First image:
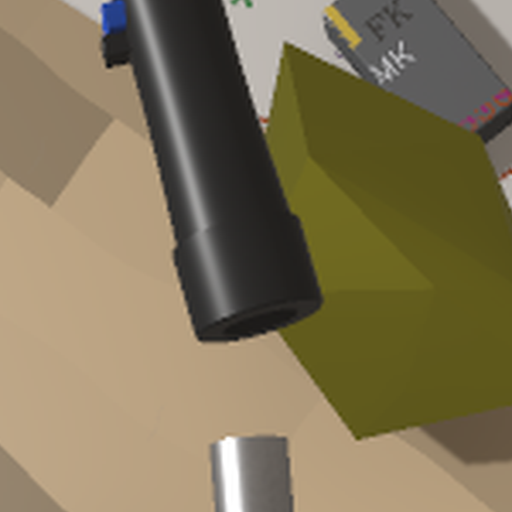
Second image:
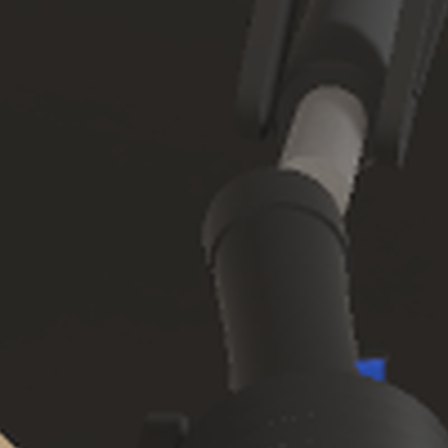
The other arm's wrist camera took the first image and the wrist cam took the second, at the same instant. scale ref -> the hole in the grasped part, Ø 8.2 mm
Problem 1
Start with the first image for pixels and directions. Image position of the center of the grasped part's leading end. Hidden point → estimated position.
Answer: (260, 322)
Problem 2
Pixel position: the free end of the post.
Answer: (248, 442)
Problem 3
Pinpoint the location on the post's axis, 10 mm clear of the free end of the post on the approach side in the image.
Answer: (240, 344)
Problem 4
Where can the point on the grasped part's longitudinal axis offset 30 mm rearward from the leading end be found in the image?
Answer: (177, 35)
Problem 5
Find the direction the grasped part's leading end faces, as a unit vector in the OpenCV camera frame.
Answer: [0.28, 0.96, 0.00]
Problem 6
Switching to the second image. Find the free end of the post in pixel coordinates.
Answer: (310, 192)
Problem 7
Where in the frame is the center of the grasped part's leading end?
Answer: (273, 231)
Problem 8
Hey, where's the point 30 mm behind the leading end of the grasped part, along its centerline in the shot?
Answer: (296, 379)
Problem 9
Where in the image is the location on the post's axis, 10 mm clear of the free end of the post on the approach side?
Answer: (298, 233)
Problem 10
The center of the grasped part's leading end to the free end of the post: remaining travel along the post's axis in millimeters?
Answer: 11.8 mm
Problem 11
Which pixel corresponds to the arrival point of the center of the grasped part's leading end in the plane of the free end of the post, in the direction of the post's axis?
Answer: (289, 181)
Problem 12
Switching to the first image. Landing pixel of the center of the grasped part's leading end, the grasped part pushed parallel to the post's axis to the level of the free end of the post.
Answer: (270, 439)
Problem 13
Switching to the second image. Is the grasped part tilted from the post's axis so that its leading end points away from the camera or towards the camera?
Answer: Away
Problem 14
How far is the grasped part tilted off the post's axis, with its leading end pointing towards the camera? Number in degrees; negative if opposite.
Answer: -4.4
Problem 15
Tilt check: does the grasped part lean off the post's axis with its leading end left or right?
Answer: Left
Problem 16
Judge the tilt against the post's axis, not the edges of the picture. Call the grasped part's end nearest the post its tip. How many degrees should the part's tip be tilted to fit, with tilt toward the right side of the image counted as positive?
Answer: 10.5°
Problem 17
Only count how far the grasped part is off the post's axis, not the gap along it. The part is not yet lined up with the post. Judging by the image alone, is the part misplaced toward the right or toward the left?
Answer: Toward the left
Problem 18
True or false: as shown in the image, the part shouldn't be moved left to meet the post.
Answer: True
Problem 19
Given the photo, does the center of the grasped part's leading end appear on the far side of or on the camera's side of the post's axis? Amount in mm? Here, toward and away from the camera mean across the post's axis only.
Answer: Camera's side, 0.4 mm
